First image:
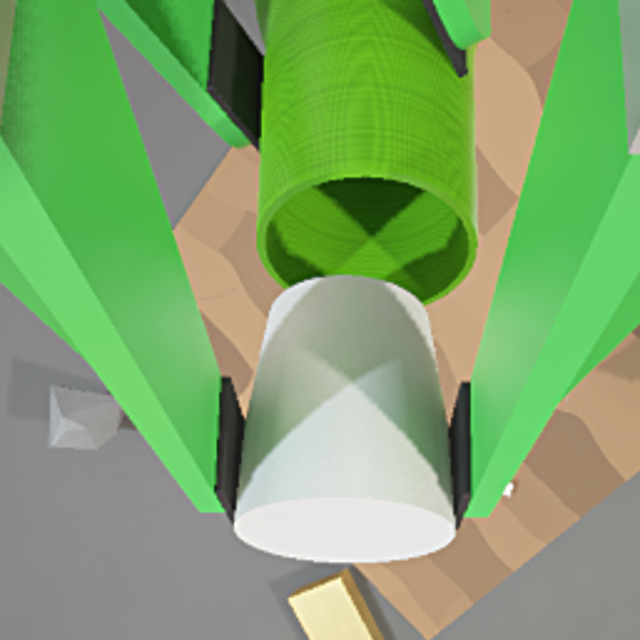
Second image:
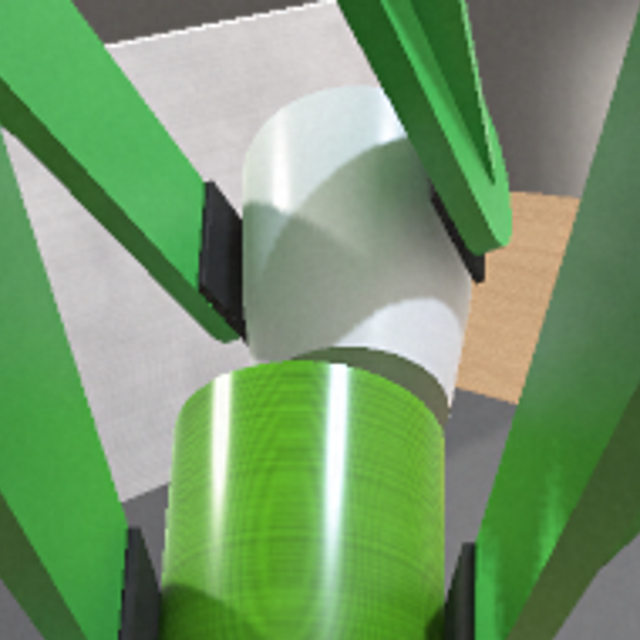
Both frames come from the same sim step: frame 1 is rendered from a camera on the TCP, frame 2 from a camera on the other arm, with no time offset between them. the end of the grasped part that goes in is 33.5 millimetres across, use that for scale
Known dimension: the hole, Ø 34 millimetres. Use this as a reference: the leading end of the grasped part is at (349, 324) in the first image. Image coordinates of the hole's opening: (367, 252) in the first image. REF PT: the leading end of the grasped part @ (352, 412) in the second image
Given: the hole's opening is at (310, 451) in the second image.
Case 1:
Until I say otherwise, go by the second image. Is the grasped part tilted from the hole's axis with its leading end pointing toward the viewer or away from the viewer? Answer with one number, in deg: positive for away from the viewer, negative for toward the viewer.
0.0
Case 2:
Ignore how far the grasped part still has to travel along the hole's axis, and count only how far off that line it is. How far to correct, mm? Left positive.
5.7 mm
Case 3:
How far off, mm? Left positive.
-5.7 mm
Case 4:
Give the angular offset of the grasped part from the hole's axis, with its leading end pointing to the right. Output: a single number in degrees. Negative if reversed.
0.0
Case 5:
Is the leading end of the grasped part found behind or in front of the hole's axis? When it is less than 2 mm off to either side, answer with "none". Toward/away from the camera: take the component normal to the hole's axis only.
behind
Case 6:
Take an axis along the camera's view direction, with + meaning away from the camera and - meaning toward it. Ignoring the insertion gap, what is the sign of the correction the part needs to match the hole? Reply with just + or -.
-
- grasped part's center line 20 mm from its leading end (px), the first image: (347, 433)
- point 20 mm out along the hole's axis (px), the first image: (366, 363)
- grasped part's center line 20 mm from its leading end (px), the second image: (356, 293)
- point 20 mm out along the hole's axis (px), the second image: (315, 325)
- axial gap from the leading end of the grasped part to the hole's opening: 9.3 mm
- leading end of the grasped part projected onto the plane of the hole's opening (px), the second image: (351, 470)
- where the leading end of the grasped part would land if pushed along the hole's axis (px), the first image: (350, 276)
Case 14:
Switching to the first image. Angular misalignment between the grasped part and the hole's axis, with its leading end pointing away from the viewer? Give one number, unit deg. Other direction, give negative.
0.0
